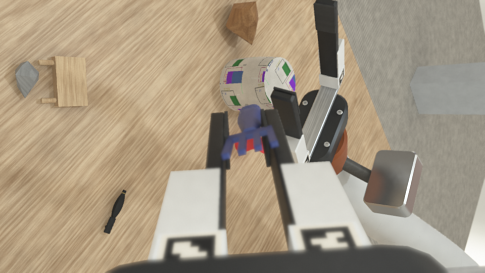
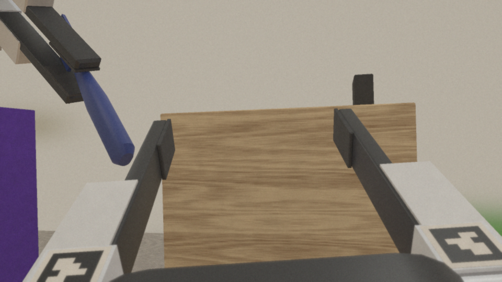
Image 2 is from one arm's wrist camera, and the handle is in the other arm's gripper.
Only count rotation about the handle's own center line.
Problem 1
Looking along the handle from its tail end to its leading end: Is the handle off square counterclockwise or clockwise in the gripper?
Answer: counterclockwise

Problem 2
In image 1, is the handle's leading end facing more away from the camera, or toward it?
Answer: away

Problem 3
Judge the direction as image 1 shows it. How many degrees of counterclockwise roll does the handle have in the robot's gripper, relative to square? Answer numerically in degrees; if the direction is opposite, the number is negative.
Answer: 11
